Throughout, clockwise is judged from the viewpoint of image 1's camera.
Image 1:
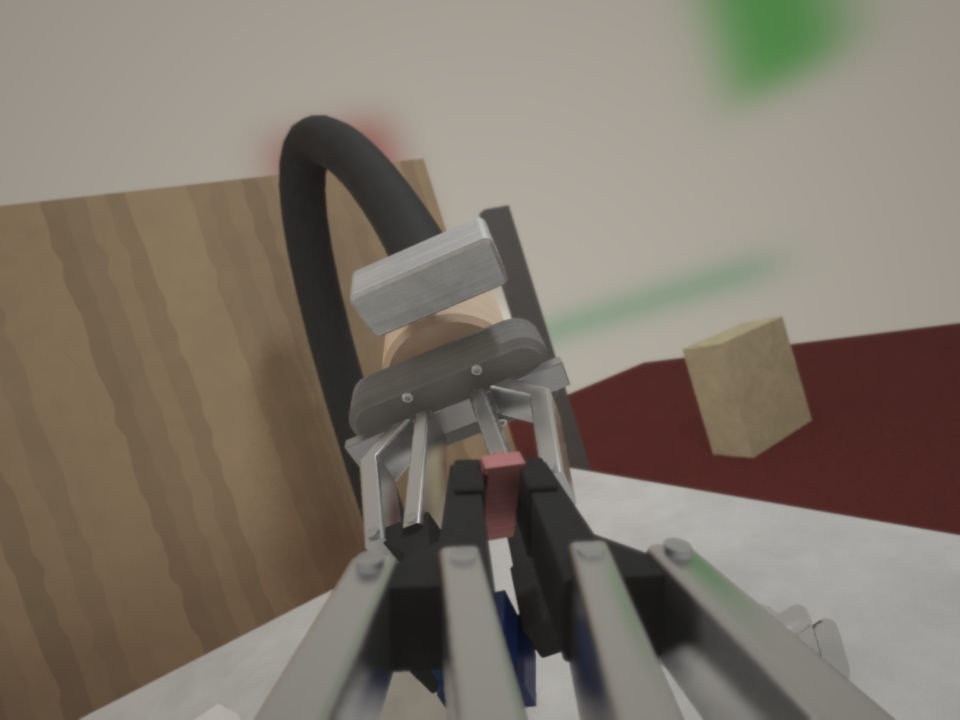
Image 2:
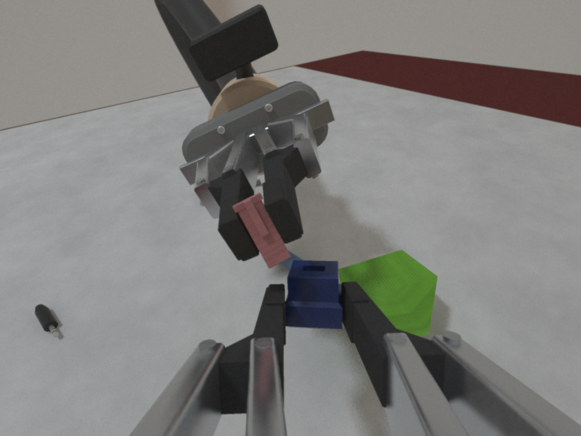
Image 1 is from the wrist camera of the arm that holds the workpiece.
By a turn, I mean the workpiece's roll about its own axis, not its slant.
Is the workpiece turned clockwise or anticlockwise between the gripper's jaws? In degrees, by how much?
12 deg anticlockwise
